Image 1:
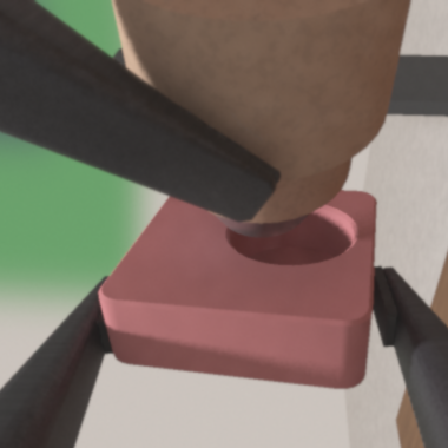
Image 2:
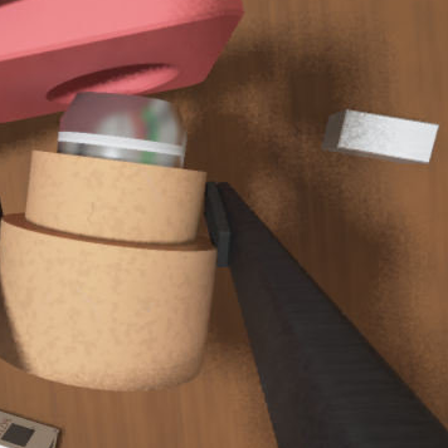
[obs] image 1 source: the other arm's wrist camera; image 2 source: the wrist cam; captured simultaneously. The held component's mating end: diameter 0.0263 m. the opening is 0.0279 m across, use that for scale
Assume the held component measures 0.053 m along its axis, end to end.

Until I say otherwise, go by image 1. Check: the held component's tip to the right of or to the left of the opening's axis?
Left
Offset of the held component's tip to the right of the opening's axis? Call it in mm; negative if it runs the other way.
-6.4
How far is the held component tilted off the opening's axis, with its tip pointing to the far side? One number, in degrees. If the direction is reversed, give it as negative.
+19
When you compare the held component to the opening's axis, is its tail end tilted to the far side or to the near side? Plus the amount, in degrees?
Near side, 19°
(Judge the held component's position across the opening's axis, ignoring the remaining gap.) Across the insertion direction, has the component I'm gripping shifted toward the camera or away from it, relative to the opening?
It has shifted away from the camera.
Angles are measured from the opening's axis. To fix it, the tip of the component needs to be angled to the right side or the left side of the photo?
It needs to be angled to the right side.
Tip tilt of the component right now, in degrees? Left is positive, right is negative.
+2°
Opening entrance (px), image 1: (291, 230)
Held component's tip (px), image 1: (261, 202)
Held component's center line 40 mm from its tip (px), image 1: (261, 26)
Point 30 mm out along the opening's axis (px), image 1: (291, 91)
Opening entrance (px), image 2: (112, 85)
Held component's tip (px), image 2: (127, 100)
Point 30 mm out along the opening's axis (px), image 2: (137, 220)
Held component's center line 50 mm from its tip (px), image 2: (96, 334)
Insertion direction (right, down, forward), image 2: [-0.18, -0.98, 0.00]
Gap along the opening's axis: 5.2 mm
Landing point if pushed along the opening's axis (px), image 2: (122, 75)
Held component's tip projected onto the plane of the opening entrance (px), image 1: (262, 223)
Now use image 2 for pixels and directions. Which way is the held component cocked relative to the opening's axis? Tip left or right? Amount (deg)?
Right, 18°
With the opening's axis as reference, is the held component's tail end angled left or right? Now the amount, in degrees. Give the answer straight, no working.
Left, 18°
